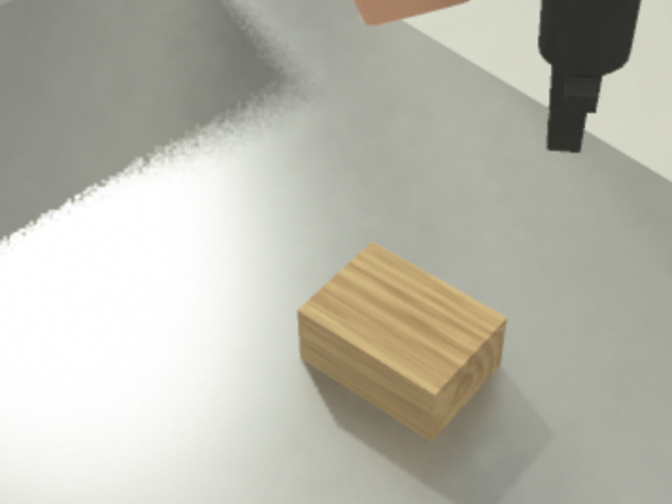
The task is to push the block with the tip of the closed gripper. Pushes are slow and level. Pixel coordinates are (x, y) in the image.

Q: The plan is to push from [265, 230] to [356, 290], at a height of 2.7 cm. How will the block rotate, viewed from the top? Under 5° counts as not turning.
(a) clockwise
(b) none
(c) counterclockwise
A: b
